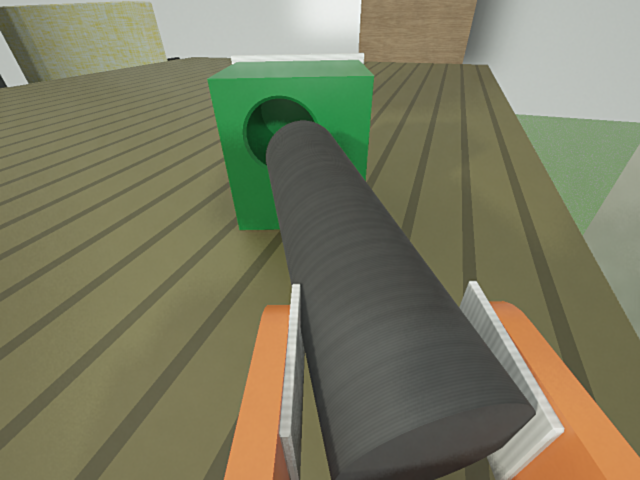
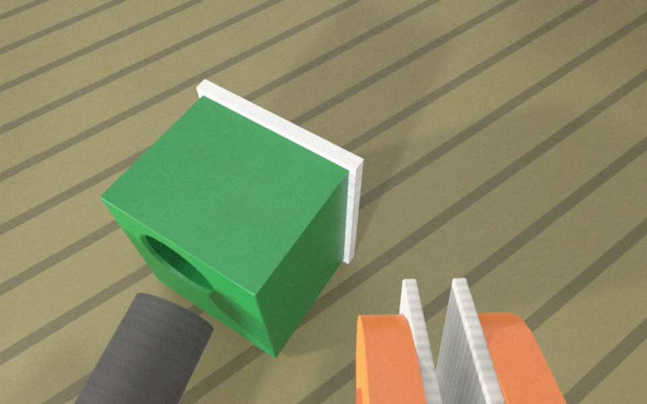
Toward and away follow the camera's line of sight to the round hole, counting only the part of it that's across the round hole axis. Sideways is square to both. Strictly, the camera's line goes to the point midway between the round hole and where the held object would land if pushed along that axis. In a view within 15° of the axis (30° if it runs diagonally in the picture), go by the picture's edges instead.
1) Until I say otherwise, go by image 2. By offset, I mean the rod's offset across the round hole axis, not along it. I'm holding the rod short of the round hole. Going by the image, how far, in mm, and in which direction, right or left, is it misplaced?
10.3 mm, right
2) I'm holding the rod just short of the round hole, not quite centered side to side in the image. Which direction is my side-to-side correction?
Leftward.
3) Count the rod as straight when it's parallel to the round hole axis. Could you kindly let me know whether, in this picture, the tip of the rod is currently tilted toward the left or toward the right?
The tip is tilted toward the left.
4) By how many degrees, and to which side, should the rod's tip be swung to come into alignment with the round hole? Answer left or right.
11.8 degrees, right
